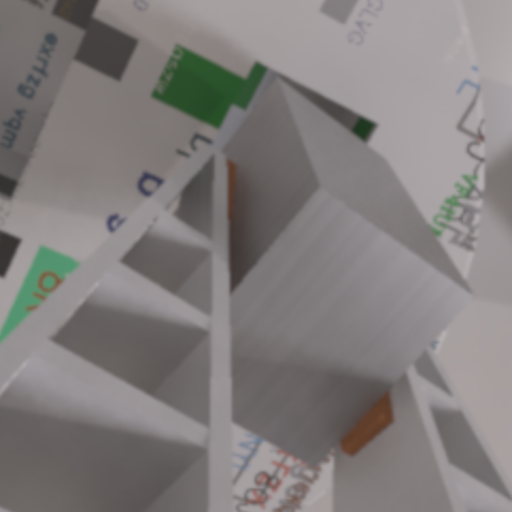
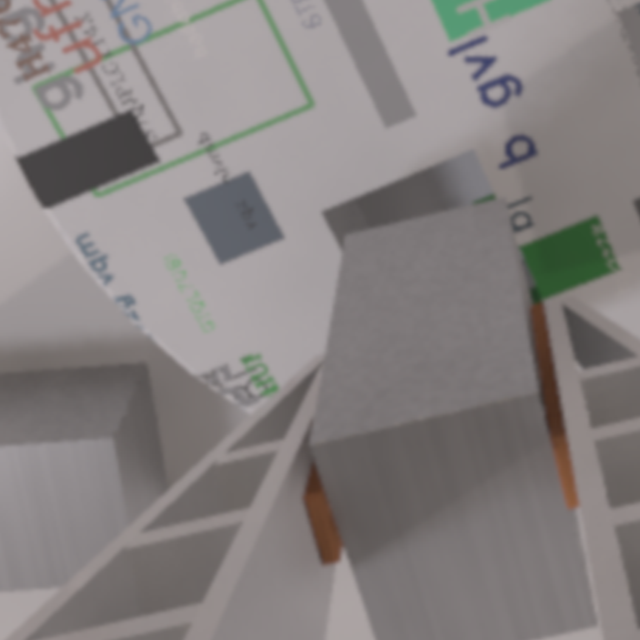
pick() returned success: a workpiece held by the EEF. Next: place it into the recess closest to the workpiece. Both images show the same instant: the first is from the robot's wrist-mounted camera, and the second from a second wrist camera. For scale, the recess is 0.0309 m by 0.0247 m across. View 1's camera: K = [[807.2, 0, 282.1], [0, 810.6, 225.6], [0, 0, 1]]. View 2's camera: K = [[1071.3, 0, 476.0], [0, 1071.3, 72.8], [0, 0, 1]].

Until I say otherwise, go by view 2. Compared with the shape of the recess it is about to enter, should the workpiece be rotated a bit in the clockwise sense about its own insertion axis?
No

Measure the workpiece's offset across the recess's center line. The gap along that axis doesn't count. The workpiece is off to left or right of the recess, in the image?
Right

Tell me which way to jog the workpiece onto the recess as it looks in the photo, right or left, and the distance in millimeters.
Left, 2 millimeters
